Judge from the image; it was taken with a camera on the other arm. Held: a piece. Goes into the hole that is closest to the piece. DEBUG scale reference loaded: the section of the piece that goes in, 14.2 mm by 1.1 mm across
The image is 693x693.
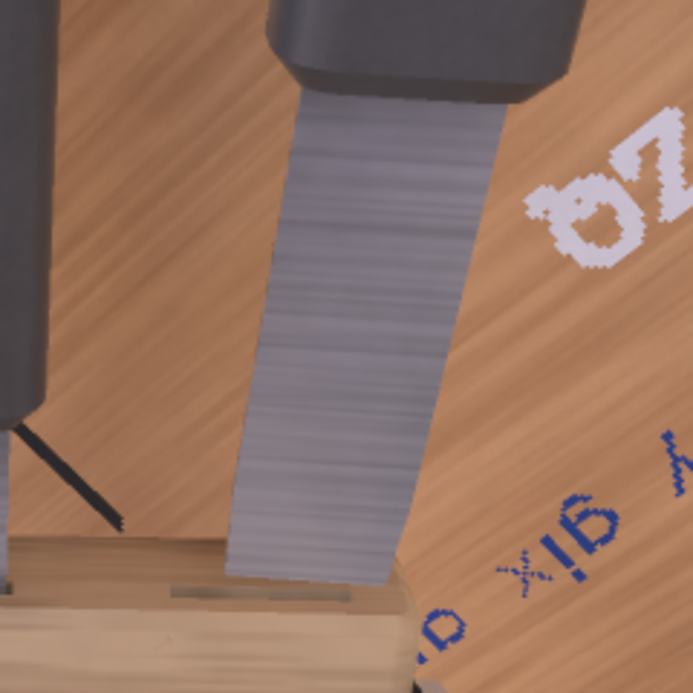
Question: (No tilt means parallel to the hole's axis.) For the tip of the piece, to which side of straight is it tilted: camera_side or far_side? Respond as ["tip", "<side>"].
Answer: ["tip", "far_side"]
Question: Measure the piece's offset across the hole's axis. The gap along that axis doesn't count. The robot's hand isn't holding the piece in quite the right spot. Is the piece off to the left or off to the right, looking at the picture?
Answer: It's off to the right.
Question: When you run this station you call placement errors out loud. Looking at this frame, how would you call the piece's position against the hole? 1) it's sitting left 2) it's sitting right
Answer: 2
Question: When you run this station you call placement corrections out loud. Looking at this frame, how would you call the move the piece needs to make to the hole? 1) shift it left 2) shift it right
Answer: 1
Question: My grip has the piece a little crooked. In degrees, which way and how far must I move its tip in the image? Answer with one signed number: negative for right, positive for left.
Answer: -4°
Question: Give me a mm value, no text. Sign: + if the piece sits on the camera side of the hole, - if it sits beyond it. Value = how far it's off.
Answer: 1.8
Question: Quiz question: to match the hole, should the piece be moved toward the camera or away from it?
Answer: Away from it
